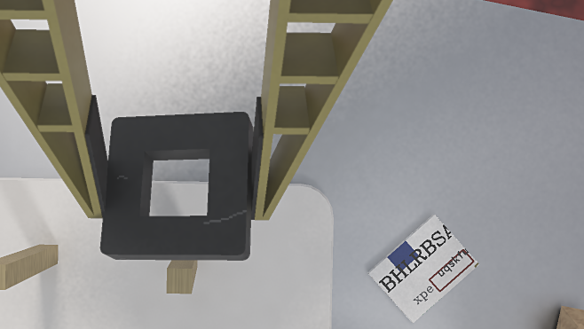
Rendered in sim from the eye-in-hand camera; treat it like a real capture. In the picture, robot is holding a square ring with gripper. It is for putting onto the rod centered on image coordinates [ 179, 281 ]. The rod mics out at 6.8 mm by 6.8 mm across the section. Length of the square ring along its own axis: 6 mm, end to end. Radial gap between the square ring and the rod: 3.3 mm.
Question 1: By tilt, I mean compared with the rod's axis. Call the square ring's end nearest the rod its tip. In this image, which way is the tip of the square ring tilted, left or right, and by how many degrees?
Right, 12 degrees

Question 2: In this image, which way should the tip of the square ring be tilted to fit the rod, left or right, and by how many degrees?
Left, 12 degrees

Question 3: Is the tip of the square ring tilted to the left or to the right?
The tip is tilted to the right.

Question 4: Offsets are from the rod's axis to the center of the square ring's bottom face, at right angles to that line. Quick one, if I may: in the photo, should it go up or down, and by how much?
Down, 24.6 mm

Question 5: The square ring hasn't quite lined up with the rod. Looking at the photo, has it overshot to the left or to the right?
It has overshot to the right.

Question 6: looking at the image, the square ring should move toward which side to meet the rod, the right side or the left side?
the left side

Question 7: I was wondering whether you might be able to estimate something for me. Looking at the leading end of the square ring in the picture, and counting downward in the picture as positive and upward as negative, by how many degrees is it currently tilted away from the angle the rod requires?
+16°

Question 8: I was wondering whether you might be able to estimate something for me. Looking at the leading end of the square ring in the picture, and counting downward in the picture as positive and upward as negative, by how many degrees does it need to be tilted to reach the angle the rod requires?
-16°

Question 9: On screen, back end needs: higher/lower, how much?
Lower, 16°
